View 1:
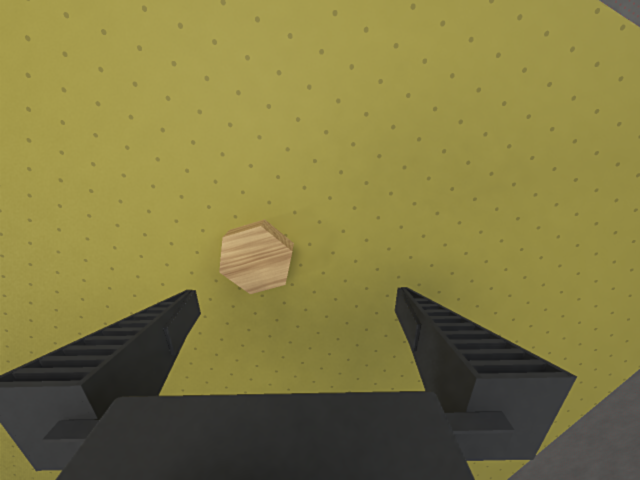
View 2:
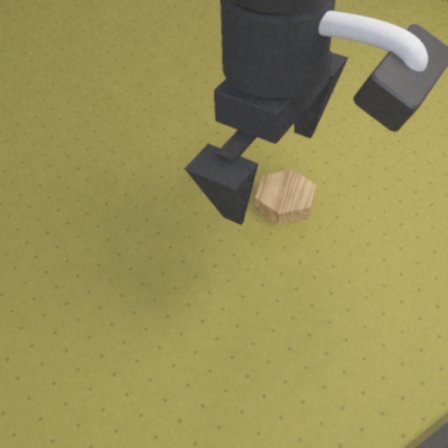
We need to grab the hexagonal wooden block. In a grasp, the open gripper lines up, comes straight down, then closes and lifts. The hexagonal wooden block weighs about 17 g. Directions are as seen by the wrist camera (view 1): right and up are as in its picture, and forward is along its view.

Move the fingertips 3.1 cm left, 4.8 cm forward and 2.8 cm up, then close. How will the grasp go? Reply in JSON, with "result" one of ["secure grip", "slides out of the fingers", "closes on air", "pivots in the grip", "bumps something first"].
{"result": "secure grip"}
